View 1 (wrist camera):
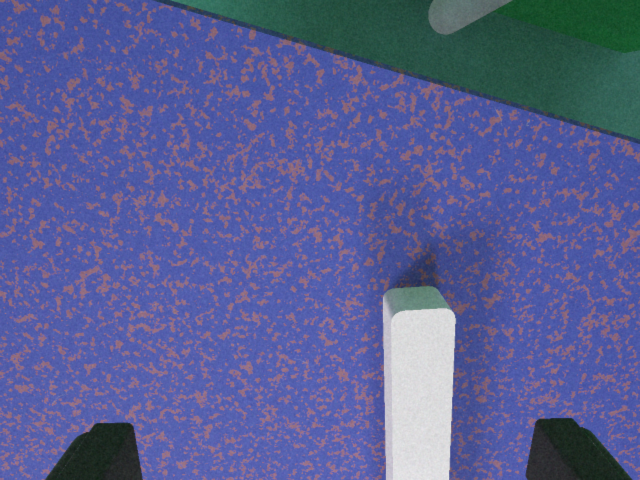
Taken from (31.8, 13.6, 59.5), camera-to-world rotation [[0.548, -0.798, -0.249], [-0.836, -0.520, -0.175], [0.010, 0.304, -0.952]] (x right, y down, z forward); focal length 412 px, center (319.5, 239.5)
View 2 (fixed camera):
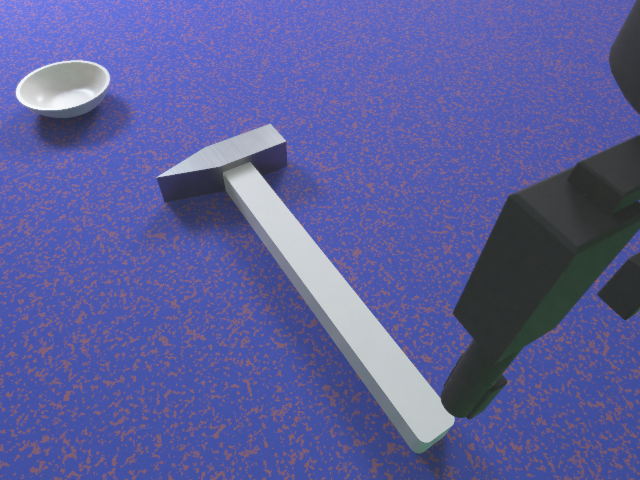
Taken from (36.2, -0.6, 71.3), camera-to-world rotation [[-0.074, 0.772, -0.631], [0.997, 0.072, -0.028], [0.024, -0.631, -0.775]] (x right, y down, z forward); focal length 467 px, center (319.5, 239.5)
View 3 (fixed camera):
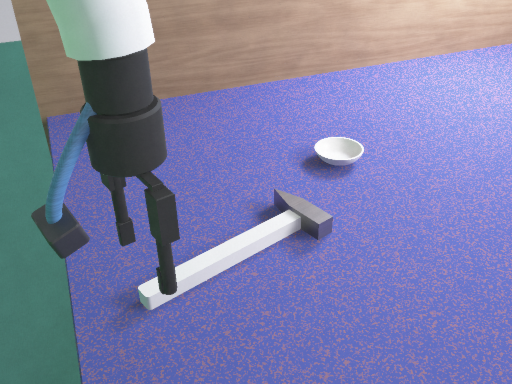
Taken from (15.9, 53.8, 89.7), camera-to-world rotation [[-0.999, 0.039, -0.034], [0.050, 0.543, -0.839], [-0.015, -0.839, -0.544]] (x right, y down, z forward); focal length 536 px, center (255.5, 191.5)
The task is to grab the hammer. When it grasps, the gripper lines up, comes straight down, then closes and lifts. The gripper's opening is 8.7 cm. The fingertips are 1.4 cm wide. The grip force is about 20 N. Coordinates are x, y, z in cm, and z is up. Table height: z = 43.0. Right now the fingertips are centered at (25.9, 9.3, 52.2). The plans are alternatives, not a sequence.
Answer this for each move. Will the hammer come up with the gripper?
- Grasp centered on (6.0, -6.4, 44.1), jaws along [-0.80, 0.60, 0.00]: No
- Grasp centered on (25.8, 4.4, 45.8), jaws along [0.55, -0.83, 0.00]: No
